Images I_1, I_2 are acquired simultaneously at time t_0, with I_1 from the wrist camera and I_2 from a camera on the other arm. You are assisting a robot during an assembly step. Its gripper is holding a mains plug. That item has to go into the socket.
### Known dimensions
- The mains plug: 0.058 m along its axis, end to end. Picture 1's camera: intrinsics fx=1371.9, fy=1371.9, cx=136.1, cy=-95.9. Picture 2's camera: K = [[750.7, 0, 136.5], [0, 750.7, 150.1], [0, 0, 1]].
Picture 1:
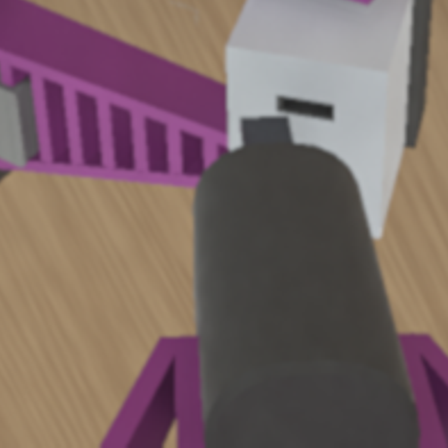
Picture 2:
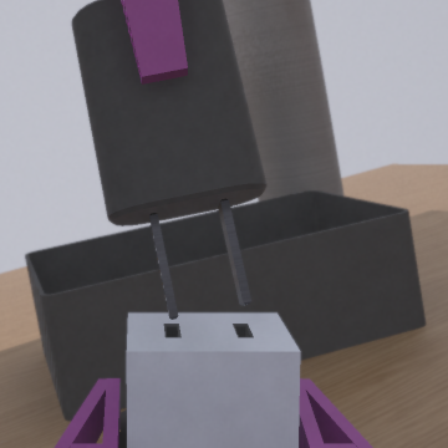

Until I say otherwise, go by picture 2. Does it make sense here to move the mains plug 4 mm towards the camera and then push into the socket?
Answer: No. That move goes the wrong way. Swing the mains plug's tail end 13° right and 18° towards the camera, pivoting on its tip. Shift the mains plug 4 mm away from the camera. Then slide it straight in.
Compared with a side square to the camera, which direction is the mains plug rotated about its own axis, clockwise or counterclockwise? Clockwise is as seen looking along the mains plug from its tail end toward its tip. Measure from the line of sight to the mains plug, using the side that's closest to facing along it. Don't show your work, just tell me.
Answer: Counterclockwise
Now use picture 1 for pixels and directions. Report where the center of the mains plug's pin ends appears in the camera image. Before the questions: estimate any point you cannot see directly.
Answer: x=263, y=162
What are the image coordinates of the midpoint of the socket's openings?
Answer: x=304, y=144
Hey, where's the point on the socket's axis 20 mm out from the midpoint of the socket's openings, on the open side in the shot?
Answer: x=267, y=252
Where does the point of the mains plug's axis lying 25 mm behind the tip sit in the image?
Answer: x=280, y=278
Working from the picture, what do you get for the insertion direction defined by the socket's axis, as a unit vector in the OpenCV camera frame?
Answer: [0.32, -0.51, 0.79]
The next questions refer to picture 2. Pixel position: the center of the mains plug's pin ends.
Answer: x=210, y=312
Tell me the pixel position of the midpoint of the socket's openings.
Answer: x=207, y=330
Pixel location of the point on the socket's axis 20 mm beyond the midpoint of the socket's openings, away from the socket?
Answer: x=208, y=220
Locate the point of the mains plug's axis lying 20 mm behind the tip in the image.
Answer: x=186, y=200
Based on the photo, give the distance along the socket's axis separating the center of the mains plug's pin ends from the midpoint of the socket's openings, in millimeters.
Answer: 5
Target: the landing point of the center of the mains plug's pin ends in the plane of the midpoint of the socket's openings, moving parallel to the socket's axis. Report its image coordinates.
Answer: x=209, y=338
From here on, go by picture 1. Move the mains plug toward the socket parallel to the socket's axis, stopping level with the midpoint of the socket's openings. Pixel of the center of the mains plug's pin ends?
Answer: x=272, y=139
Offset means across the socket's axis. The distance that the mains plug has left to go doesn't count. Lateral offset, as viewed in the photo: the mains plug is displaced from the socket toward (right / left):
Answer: Left
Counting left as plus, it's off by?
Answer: 4 mm
